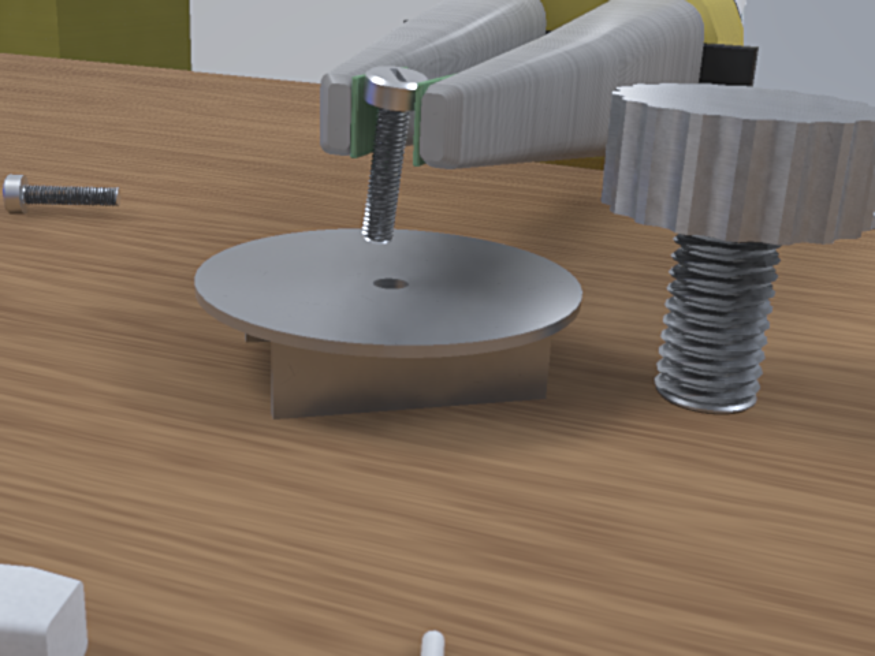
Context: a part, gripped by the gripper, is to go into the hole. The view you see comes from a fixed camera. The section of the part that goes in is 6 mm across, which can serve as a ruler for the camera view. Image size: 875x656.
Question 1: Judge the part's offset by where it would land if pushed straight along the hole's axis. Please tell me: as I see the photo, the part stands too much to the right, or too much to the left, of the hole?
Too much to the left

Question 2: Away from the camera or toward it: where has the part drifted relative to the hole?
Away from it

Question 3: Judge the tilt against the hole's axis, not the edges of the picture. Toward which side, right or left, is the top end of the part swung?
right

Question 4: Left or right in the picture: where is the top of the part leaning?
Right

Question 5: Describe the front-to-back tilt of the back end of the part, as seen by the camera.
Leaning toward the camera

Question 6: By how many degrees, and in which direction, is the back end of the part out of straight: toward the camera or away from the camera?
9°, toward the camera
